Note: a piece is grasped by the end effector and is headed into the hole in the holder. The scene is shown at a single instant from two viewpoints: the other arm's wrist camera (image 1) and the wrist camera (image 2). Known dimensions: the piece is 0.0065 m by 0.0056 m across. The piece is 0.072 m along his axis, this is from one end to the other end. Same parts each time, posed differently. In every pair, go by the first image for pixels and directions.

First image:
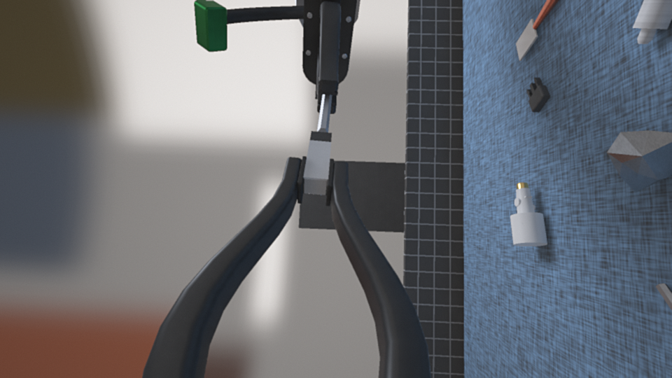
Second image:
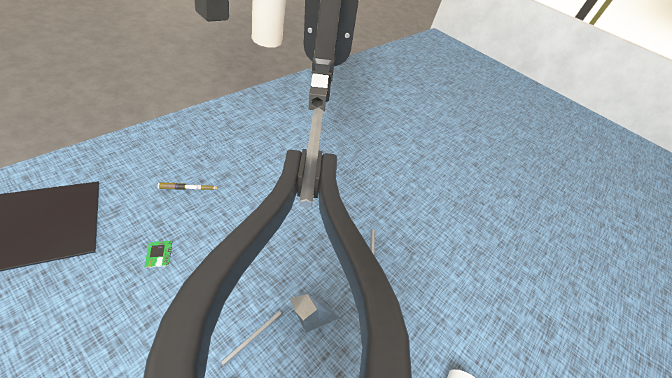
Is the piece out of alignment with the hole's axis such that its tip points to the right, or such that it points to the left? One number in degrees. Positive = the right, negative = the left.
0
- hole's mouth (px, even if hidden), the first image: (321, 139)

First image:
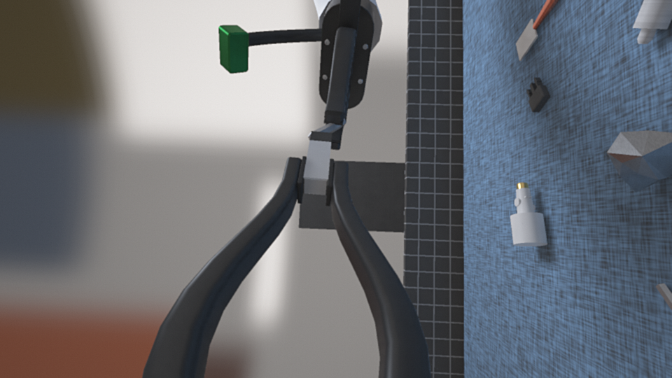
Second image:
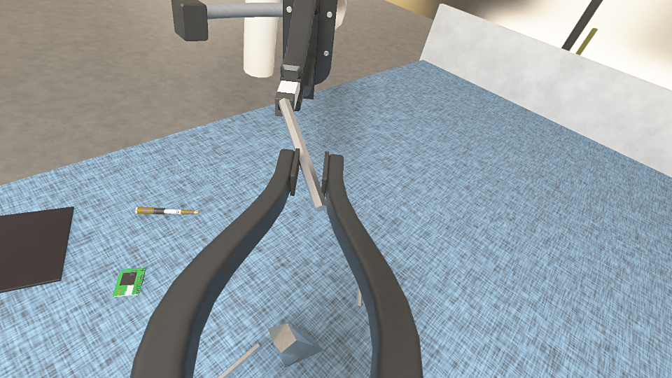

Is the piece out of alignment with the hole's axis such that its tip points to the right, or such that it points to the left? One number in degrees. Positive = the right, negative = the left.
-16
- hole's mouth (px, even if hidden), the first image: (321, 139)

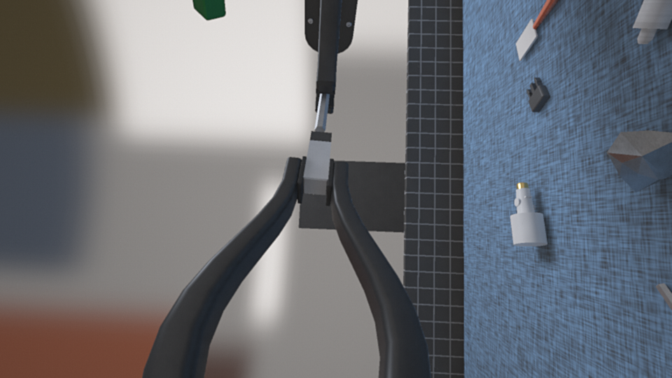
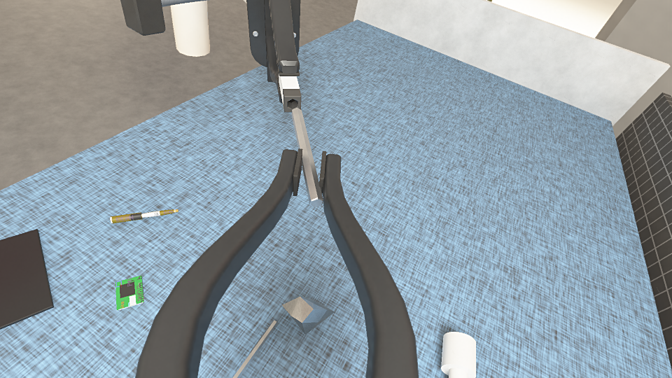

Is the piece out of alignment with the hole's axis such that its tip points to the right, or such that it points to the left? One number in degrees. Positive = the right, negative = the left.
0
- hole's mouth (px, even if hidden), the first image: (321, 139)

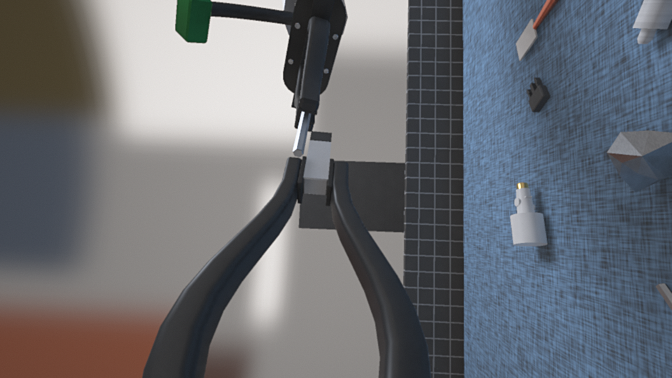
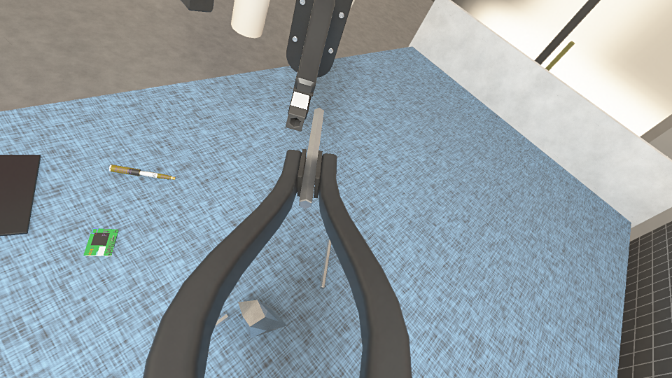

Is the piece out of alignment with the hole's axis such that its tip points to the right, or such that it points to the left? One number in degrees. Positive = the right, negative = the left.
0
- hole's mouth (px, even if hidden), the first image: (321, 139)

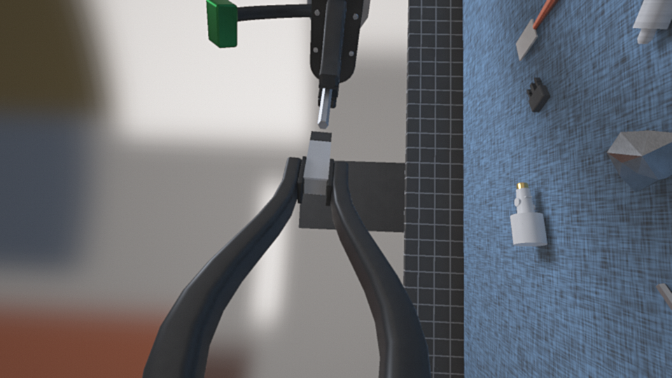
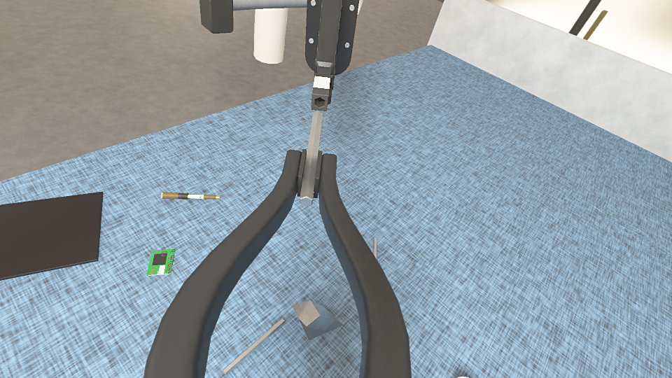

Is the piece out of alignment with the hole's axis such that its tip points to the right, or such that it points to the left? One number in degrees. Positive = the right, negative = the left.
0
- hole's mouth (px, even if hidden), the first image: (321, 139)
